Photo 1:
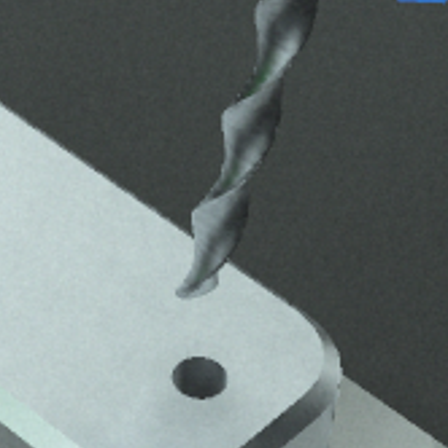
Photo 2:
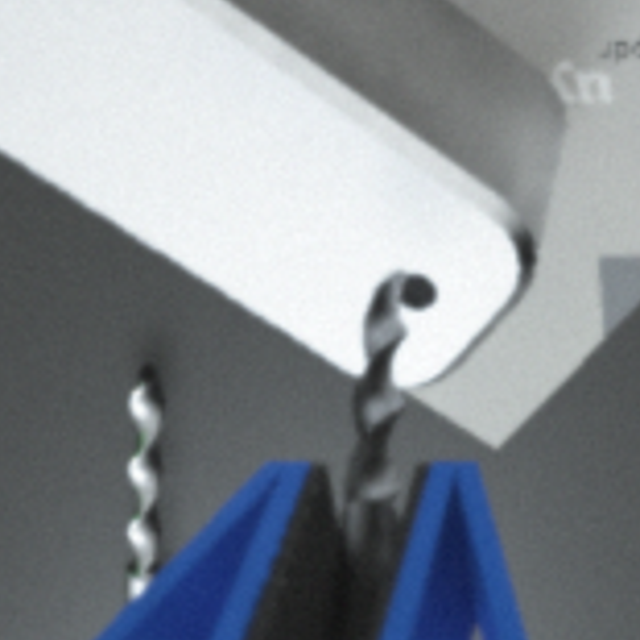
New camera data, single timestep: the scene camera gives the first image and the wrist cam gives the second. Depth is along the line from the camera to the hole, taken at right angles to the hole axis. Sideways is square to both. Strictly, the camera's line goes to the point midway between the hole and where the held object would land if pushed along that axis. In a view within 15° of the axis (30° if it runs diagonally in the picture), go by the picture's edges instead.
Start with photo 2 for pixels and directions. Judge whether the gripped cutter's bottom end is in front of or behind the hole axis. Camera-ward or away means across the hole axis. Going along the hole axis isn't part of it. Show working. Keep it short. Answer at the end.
Photo 2: leading end at [389, 283], hole at [415, 291]
Photo 1: leading end at [197, 287], hole at [199, 377]
Let g be the gap along the axis, d the offset away from photo 2's camera, and s the offset to the right in photo 2
s ≈ -2.9 mm
In photo 2 it looks 0.0 mm out along the axis: 0.56 g + 0.83 d + 0.01 s = 0.0
In photo 1 it looks 8.5 mm out along the axis: 0.66 g - 0.71 d - 0.25 s = 8.5
Solving: g = 6.8 mm, d = -4.6 mm
Answer: In front

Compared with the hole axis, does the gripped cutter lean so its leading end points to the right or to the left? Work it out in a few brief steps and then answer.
Leading end at [389, 283]
50 mm back along its center line: [363, 603]
If it were straight, that would be at [275, 601]
The difference has a component of 83.0 px to the right
At about 12.23 px/mm, that's 83.0 / 12.23 = 6.8 mm
Its tail end leans asin(6.8 / 50) = 8° that way, so its leading end points to the left
Answer: Left

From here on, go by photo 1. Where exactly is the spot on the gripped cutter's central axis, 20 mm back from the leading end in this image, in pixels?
[245, 138]

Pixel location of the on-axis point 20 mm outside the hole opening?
[216, 230]

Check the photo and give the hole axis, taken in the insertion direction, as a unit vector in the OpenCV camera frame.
[-0.11, 0.72, 0.69]

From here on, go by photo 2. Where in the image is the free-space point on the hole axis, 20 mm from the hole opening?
[381, 395]

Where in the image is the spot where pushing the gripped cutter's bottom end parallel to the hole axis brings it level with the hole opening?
[401, 250]

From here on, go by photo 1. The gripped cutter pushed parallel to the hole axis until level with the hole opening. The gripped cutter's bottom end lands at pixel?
[191, 335]
